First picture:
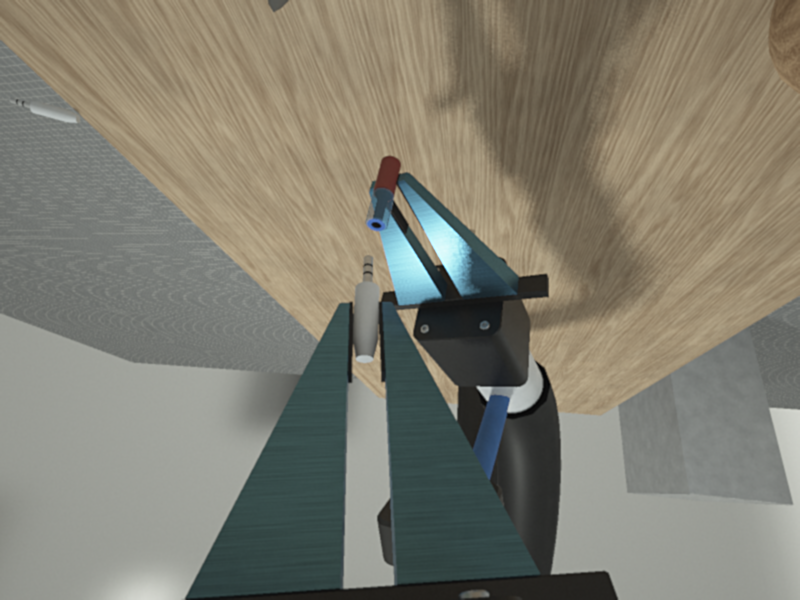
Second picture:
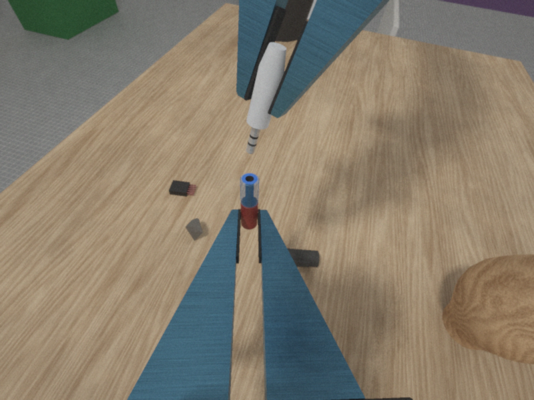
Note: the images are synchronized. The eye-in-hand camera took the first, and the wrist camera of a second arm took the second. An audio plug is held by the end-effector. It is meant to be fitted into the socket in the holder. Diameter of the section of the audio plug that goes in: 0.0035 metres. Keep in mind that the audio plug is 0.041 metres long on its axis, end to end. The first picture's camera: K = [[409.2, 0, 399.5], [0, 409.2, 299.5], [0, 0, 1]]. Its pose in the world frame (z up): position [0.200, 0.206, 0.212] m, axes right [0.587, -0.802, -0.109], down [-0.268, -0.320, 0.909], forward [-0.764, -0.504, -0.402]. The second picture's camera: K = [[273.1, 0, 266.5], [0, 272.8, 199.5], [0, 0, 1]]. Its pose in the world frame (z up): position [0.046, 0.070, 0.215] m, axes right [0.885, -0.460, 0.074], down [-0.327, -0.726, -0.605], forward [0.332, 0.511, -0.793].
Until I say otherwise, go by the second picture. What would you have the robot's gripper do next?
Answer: Swing the audio plug's back end 11° left, pivoting on its tip. Then guide it straight in.
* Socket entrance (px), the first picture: (376, 225)
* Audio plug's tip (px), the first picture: (368, 257)
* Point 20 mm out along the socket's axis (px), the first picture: (365, 268)
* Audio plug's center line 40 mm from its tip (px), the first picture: (364, 356)
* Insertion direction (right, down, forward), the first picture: [0.16, -0.87, 0.46]
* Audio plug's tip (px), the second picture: (249, 152)
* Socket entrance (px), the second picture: (249, 178)
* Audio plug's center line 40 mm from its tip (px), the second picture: (276, 49)
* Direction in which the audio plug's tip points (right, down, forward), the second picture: [-0.25, 0.66, 0.71]
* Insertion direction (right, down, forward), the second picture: [-0.05, 0.67, 0.74]
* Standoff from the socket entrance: 14.9 mm
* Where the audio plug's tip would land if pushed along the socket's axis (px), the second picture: (249, 178)
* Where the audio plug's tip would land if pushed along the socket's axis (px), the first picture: (376, 225)
